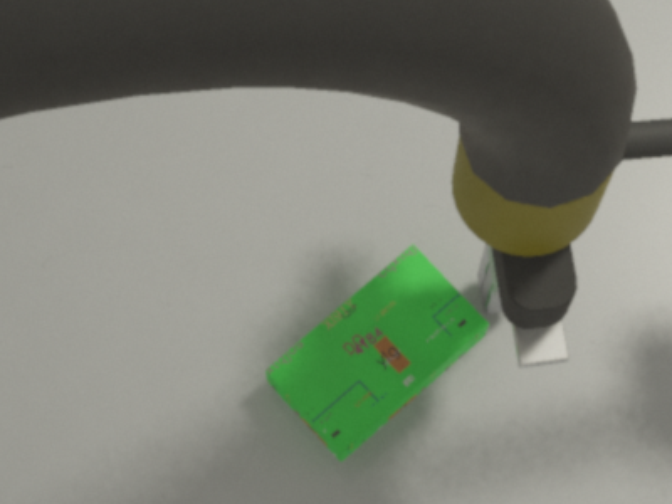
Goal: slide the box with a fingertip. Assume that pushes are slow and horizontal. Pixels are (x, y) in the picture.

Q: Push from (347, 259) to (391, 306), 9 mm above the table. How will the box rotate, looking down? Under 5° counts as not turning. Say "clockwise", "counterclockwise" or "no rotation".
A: clockwise
